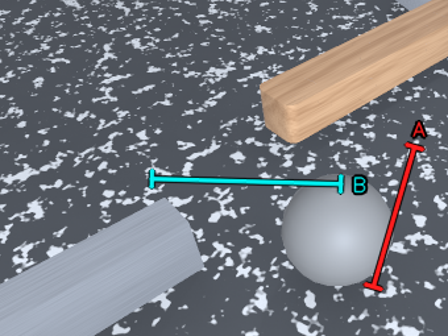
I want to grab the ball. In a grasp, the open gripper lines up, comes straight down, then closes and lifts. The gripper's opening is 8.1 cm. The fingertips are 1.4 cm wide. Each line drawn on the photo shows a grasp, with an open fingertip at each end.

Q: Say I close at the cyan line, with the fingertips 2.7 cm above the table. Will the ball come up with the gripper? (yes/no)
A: no
